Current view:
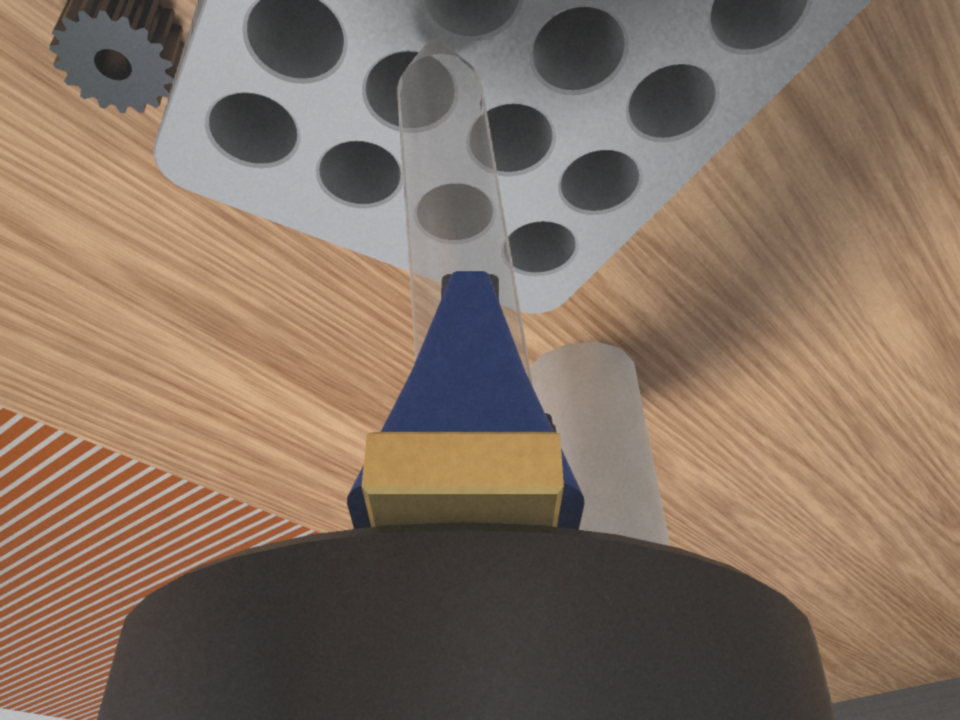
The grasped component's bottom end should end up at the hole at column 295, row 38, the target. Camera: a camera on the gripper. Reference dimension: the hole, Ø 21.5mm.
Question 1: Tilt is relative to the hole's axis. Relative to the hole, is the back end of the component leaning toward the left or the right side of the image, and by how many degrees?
Toward the right side, 3 degrees
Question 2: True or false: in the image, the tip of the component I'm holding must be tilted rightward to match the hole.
True
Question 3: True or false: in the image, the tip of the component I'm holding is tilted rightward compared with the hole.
False
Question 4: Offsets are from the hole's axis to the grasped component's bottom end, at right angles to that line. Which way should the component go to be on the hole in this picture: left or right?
left
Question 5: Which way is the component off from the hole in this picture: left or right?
right
